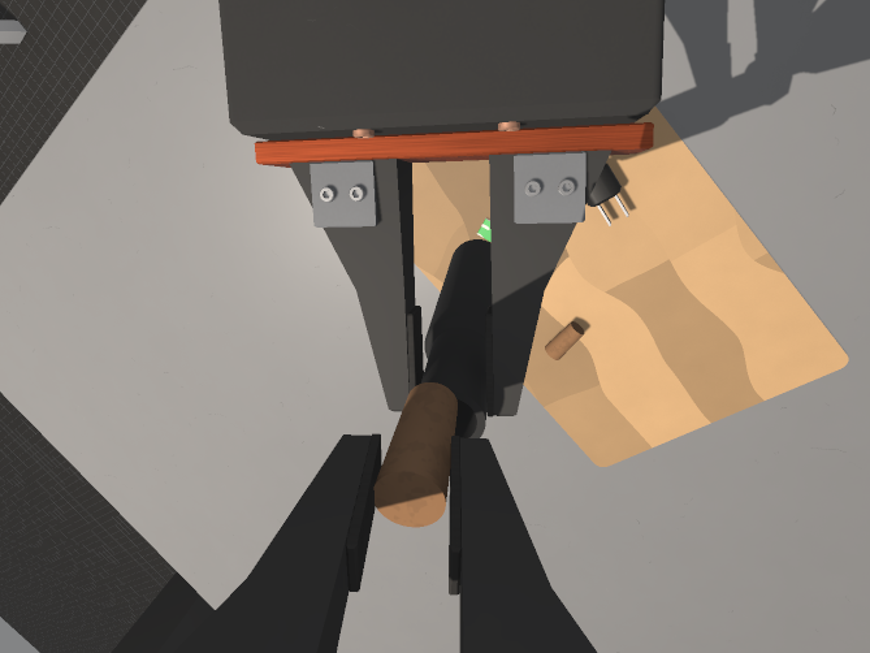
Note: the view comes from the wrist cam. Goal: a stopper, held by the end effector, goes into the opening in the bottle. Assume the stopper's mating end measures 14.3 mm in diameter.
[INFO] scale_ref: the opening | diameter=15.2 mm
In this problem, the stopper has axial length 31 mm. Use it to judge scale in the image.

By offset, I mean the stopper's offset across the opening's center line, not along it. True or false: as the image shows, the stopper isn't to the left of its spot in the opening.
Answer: False
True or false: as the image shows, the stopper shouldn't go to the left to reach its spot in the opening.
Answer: True
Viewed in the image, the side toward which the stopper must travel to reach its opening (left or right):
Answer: Right
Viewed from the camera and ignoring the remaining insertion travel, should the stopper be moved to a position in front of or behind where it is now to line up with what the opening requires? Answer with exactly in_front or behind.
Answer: behind
